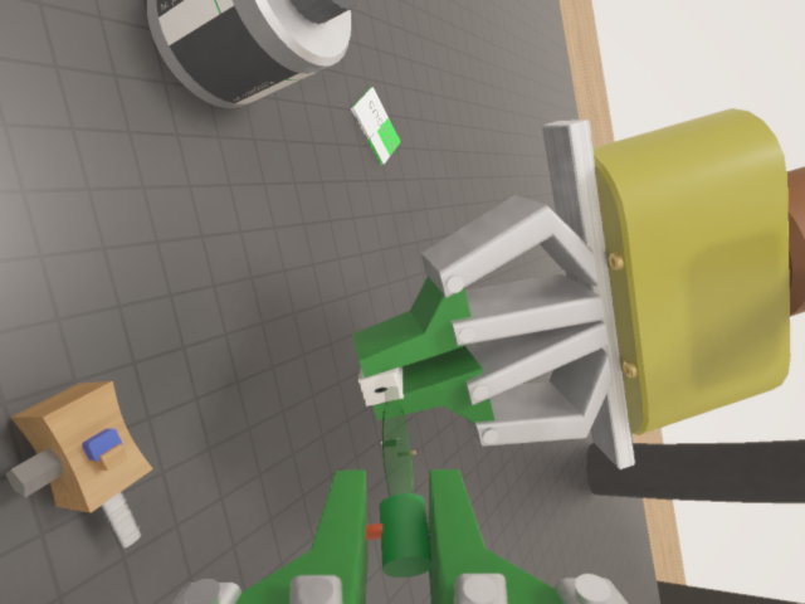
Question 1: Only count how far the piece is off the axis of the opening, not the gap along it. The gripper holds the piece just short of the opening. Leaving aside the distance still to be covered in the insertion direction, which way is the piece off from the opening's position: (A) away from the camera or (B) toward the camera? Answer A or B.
B
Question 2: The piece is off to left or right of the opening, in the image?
Right
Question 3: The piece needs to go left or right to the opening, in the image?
Left
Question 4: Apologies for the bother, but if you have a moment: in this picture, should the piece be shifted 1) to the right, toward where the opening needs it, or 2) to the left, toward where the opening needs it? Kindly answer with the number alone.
2
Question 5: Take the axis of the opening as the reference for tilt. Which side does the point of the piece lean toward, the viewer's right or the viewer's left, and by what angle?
The viewer's left, 4°
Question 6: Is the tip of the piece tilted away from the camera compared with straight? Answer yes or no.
no
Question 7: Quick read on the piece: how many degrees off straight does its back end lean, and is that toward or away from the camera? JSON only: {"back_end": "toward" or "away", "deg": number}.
{"back_end": "away", "deg": 9}
